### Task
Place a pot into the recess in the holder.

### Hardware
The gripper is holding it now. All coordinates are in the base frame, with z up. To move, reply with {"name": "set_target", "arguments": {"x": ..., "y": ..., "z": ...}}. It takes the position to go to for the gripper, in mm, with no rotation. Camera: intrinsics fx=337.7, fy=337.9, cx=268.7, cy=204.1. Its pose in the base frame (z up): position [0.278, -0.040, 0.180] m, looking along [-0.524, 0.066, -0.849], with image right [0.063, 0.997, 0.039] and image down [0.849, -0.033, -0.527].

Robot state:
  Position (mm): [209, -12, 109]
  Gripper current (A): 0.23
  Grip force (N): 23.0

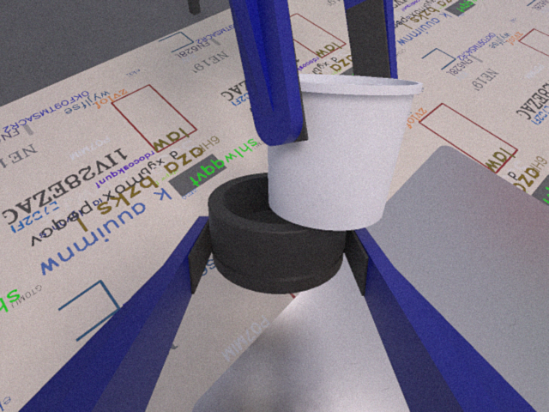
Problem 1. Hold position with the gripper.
{"name": "set_target", "arguments": {"x": 209, "y": -12, "z": 109}}

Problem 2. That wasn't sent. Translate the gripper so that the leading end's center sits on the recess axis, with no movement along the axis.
{"name": "set_target", "arguments": {"x": 200, "y": -26, "z": 104}}
